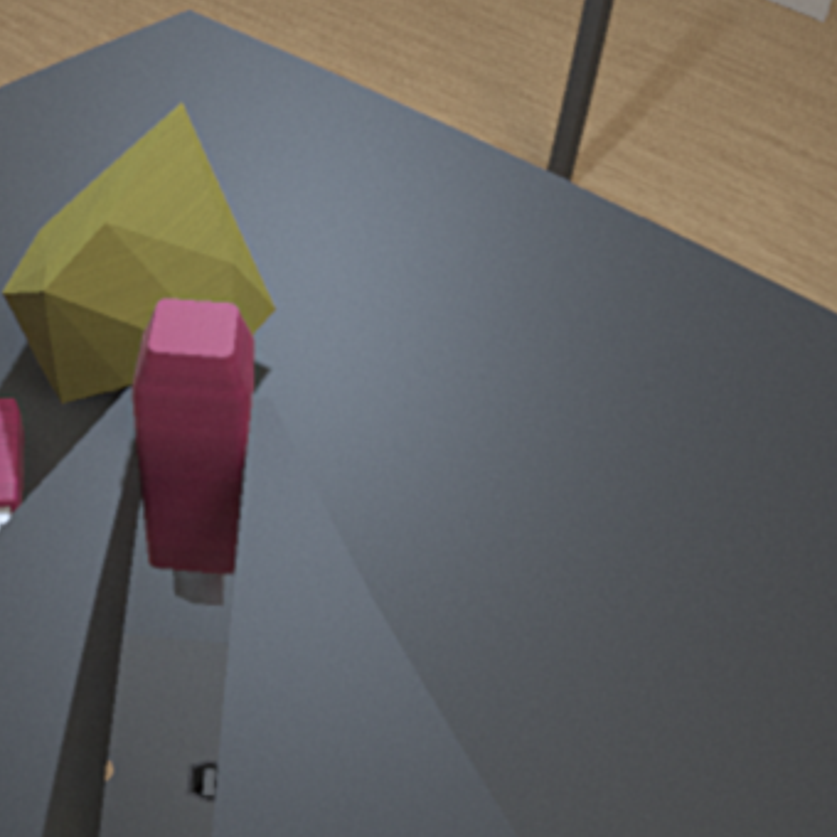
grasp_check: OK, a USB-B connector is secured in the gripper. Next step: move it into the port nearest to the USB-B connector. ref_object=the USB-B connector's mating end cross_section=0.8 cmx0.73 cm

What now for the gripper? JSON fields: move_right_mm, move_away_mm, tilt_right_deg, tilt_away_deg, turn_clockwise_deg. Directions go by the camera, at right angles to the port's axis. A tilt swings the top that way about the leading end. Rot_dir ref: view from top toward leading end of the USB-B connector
{"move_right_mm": -0.2, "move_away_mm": -0.2, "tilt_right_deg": 0, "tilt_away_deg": 0, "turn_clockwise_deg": 0}
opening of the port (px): (209, 780)
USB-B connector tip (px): (200, 582)
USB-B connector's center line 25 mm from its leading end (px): (197, 481)
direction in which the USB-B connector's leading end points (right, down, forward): [-0.07, 0.82, 0.57]
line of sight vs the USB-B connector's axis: 32 deg
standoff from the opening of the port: 84.7 mm
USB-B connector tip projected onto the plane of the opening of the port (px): (210, 780)
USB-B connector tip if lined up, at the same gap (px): (199, 584)
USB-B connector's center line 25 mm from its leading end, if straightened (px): (197, 481)
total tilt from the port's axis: 0 deg
